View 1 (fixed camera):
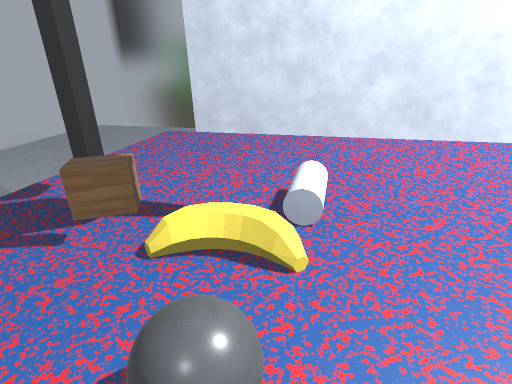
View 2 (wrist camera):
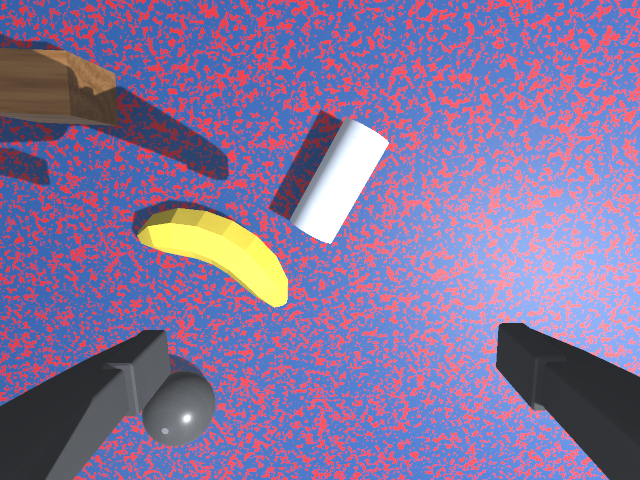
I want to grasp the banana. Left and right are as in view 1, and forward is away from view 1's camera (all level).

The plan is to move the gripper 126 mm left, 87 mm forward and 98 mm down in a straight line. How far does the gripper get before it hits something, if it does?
All the way
